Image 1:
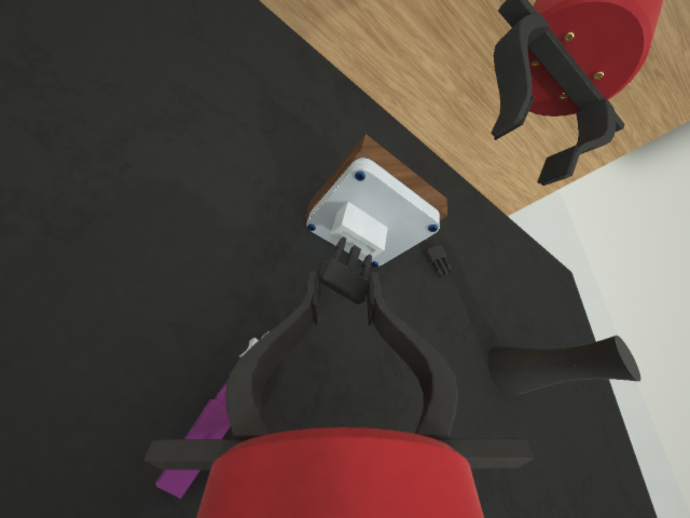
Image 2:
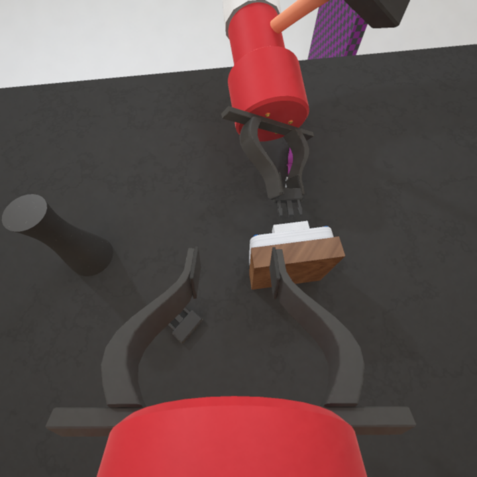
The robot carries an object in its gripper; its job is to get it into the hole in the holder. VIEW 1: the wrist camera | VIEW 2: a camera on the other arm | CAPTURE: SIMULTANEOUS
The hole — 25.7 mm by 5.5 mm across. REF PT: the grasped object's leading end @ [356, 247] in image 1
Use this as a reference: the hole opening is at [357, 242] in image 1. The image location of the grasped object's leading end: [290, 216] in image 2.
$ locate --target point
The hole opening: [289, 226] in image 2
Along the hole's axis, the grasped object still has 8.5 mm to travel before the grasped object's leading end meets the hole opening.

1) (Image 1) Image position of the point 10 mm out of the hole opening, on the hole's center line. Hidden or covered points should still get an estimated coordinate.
[354, 255]
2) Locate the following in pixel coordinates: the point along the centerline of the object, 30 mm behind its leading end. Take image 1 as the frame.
[341, 289]
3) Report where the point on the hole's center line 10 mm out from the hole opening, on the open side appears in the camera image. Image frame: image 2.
[287, 217]
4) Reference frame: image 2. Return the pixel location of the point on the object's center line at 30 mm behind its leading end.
[287, 191]
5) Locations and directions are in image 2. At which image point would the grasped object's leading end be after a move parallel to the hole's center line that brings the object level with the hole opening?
[292, 223]
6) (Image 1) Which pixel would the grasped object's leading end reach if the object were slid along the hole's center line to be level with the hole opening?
[358, 237]
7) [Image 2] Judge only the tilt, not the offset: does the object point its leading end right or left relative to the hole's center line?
Left
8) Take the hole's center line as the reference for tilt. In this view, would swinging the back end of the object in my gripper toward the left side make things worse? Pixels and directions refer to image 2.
No
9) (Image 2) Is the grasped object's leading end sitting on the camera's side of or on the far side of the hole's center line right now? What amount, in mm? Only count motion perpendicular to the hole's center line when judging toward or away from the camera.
Camera's side, 3.9 mm
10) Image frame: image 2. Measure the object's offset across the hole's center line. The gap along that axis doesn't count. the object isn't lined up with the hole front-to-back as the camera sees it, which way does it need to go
back, away from the camera
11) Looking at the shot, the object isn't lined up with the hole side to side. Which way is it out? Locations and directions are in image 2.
Right
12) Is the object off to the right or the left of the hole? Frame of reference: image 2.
It's off to the right.
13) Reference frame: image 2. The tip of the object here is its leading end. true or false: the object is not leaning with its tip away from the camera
true
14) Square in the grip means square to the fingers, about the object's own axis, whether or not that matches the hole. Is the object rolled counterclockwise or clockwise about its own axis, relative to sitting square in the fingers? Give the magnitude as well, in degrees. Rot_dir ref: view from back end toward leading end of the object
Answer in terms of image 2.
Clockwise, 33°
